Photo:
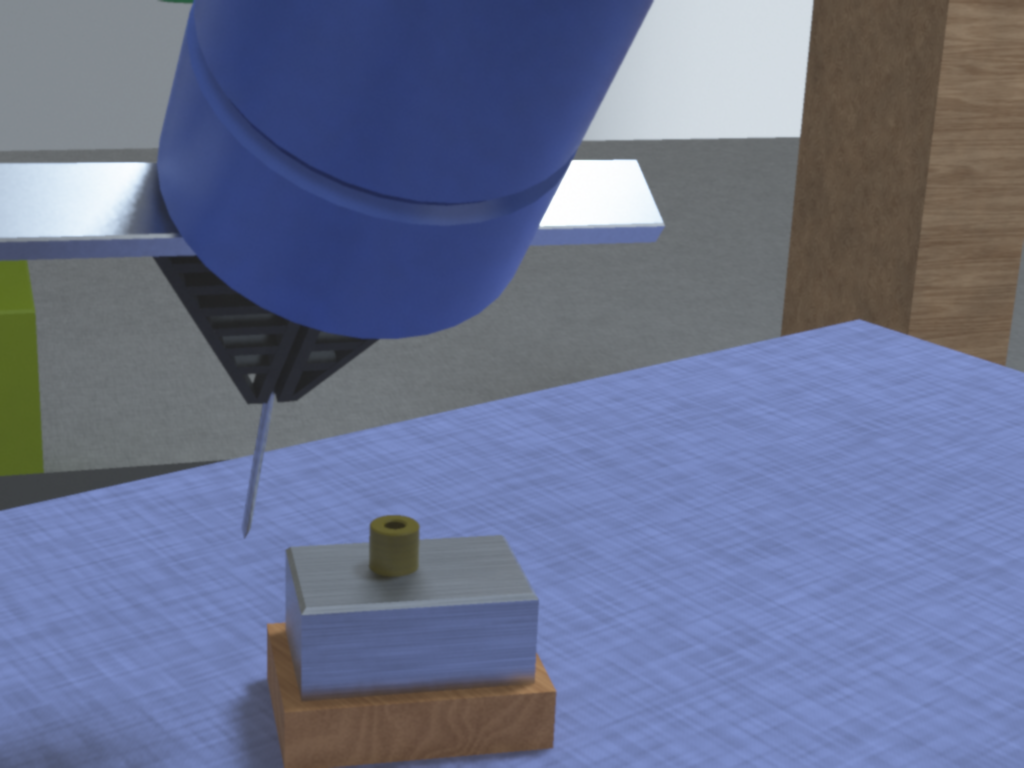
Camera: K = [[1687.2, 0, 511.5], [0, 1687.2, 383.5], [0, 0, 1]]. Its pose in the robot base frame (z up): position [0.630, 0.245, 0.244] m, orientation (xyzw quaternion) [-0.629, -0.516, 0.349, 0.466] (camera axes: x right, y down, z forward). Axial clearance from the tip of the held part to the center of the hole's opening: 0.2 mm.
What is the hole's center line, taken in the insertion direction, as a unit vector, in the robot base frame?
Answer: [0.00, 0.00, -1.00]

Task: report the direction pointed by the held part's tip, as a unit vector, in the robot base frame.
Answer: [-0.32, -0.11, -0.94]

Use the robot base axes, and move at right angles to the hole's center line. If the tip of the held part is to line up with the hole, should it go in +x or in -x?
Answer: -x

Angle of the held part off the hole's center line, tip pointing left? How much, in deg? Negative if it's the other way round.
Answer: +9

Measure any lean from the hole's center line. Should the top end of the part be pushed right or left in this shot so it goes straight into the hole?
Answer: Left.

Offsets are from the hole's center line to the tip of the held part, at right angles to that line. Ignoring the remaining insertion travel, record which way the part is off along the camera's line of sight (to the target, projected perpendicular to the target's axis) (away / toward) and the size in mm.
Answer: Toward, 8 mm

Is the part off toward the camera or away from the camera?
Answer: toward the camera

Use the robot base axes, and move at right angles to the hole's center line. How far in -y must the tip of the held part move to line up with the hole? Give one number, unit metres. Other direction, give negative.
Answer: -0.035

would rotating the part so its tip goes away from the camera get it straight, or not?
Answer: no

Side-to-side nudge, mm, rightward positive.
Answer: 34 mm

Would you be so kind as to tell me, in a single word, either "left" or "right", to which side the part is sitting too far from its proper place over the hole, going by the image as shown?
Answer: left

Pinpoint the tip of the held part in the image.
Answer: [244, 538]

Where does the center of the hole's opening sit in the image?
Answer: [394, 524]

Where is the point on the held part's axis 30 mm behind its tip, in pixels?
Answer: [261, 436]

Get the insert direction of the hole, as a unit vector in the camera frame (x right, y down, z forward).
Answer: [-0.04, 0.95, 0.32]

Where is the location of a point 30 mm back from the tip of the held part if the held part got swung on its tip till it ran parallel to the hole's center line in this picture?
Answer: [243, 414]

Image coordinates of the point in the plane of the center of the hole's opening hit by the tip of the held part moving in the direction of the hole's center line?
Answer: [244, 539]
